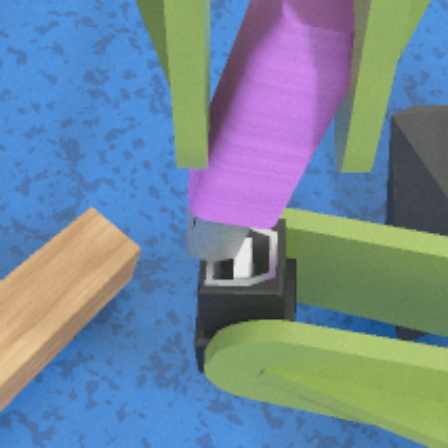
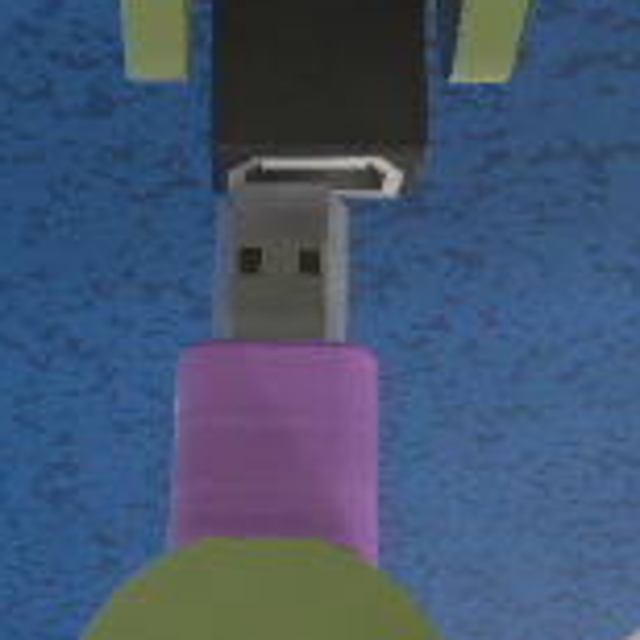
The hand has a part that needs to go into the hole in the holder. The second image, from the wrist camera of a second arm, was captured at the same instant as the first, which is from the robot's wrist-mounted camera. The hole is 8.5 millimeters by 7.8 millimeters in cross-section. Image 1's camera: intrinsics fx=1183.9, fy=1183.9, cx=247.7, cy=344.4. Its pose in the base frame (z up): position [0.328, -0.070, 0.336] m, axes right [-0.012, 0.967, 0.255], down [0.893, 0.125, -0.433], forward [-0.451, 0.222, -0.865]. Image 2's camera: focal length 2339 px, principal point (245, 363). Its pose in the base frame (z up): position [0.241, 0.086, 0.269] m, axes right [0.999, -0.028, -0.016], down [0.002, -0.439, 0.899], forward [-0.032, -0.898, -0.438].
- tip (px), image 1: (211, 237)
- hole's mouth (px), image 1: (242, 253)
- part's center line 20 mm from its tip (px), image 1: (248, 155)
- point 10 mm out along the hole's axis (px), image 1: (238, 215)
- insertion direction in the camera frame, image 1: [0.04, 0.45, 0.89]
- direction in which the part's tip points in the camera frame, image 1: [-0.27, 0.44, 0.86]
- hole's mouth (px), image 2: (315, 175)
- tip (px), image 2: (282, 210)
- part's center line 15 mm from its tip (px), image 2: (276, 428)
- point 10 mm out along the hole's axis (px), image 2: (314, 338)
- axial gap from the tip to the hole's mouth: 1.2 mm
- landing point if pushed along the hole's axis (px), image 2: (282, 192)
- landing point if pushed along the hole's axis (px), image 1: (211, 242)

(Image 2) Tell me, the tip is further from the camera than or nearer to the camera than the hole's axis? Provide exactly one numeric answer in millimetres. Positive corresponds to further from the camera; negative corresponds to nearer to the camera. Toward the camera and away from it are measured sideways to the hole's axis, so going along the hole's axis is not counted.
4.4

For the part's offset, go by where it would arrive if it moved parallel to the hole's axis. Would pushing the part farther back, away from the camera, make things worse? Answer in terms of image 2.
Yes

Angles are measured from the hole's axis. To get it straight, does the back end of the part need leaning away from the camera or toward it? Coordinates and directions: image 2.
Away from the camera

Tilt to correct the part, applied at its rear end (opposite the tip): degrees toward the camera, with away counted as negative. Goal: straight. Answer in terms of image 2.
-18°

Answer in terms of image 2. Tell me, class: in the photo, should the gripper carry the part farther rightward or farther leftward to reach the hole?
It should carry it farther rightward.

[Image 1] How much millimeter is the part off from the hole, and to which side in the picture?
4.1 mm to the left

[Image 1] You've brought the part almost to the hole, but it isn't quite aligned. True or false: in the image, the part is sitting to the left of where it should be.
True
